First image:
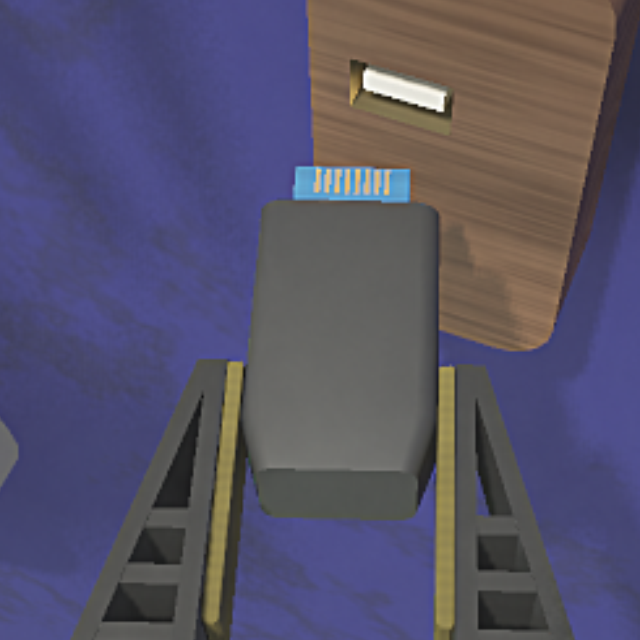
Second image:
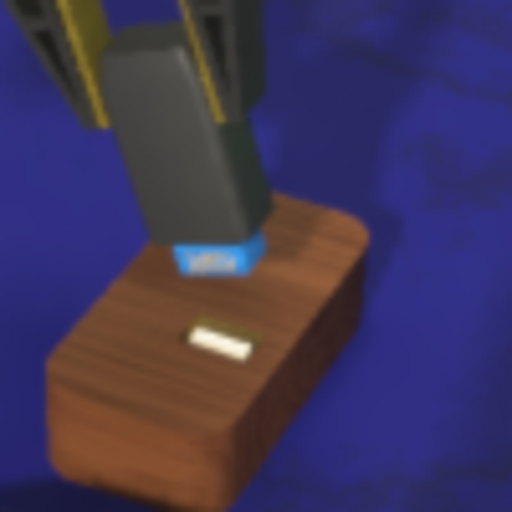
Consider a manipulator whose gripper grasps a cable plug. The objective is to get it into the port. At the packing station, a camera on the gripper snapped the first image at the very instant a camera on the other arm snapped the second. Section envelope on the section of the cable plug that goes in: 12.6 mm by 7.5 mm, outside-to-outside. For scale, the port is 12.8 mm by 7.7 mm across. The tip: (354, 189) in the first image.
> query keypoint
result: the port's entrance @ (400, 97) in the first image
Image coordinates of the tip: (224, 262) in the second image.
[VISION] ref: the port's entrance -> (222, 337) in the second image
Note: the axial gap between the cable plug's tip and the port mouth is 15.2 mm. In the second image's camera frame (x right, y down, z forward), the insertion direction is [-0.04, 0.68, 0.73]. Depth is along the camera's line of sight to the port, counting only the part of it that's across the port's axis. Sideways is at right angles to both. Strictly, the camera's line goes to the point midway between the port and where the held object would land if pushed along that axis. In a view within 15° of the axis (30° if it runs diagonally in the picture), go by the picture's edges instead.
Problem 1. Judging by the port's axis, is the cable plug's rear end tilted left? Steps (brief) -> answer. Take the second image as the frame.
Tip at (224, 262)
30 mm back along its center line: (171, 93)
If it were straight, that would be at (230, 99)
The difference has a component of 59.7 px left
At about 6.53 px/mm, that's 59.7 / 6.53 = 9.1 mm
Its rear end leans asin(9.1 / 30) = 18° that way, so its tip points right
Answer: Yes
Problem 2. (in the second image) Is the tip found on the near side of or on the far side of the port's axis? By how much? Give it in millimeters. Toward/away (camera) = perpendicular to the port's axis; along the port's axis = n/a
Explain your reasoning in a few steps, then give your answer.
The second image: tip at (224, 262), port at (222, 337)
The first image: tip at (354, 189), port at (400, 97)
Let g be the gap along the axis, d the offset away from the second image's camera, and s the offset to the right in the second image
s ≈ -0.1 mm
In the second image it looks 12.0 mm out along the axis: 0.79 g + 0.61 d = 12.0
In the first image it looks 0.1 mm across the axis (right is positive): 0.67 d - 0.74 s = 0.1
Solving: g = 15.2 mm, d = 0.0 mm
Answer: 0.0 mm
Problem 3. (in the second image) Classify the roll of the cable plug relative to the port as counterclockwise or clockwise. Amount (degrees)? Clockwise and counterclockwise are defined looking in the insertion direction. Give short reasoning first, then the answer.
Across its tip, its midline runs from (191, 263) to (258, 261)
Matched to the port, that would run from (191, 262) to (258, 262)
So it's rolled about 1° counterclockwise
Answer: Counterclockwise, 1°
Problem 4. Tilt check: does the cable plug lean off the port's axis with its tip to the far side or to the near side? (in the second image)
Near side
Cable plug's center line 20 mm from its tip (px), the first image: (346, 333)
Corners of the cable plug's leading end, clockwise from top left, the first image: (296, 164), (410, 167), (409, 213), (299, 210)
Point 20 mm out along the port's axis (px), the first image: (337, 220)
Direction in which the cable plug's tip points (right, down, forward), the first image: [0.01, -0.86, 0.51]
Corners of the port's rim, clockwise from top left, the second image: (198, 313), (266, 335), (247, 360), (178, 338)
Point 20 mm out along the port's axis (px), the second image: (226, 237)
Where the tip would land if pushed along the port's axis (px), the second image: (221, 336)
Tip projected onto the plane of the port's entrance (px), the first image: (401, 98)
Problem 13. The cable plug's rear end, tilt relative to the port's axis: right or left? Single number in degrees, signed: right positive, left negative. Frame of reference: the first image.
18
